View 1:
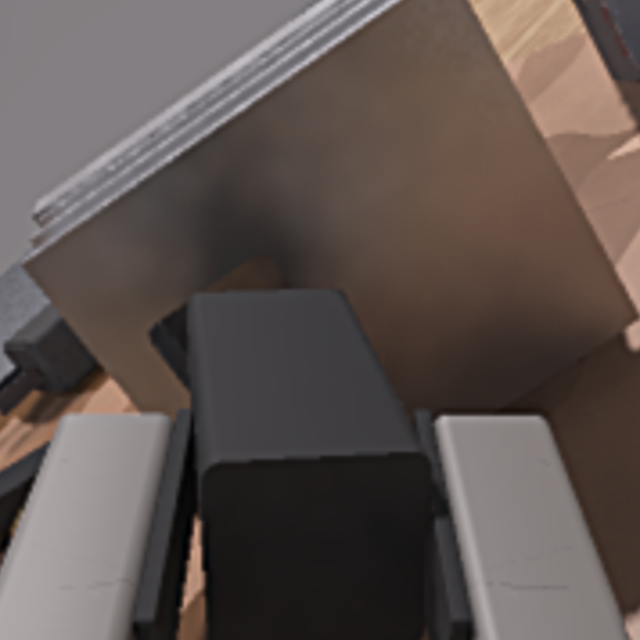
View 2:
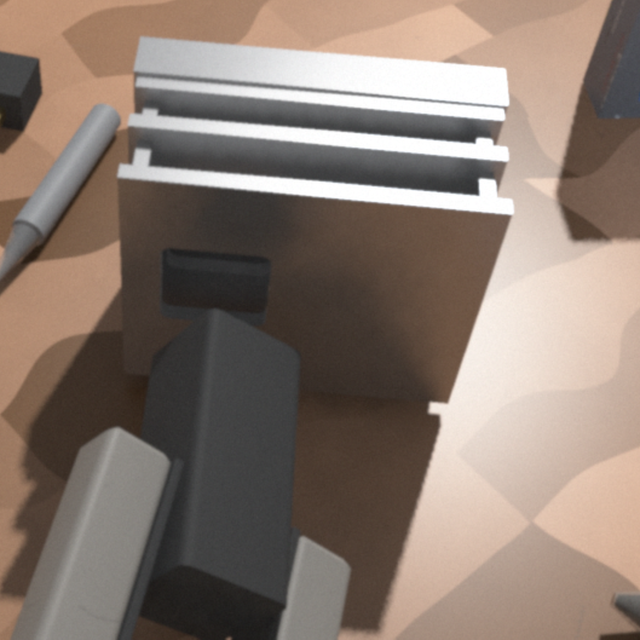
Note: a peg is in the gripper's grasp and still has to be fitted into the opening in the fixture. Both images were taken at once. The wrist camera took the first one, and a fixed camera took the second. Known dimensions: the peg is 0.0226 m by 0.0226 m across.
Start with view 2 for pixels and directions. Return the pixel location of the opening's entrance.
(214, 288)
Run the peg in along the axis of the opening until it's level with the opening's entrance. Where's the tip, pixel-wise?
(233, 283)
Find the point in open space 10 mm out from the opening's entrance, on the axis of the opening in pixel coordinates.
(209, 325)
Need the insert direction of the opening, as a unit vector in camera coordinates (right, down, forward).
[0.08, -0.77, 0.63]
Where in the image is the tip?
(225, 356)
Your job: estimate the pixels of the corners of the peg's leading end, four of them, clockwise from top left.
(148, 358), (212, 305), (304, 354), (237, 402)
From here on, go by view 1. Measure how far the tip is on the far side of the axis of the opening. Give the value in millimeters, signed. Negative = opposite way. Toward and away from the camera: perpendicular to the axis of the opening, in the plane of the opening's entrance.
-4
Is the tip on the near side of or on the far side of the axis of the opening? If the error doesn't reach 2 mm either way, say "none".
Near side
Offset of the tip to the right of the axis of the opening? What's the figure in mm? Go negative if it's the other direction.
3
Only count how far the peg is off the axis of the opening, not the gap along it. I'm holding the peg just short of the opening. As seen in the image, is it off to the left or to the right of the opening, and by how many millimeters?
To the right, 3 mm
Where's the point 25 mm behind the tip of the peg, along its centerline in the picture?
(287, 439)
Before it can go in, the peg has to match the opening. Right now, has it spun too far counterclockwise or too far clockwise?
clockwise
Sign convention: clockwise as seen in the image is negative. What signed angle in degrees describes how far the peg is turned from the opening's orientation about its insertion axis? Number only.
-33
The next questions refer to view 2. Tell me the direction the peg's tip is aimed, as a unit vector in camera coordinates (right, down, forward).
[0.08, -0.77, 0.63]
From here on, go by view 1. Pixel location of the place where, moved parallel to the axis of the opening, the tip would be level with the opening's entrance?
(258, 323)
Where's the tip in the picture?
(268, 367)
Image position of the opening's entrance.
(245, 348)
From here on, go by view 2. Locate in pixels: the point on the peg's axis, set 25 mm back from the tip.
(214, 462)
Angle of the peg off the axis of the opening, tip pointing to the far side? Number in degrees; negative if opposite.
0
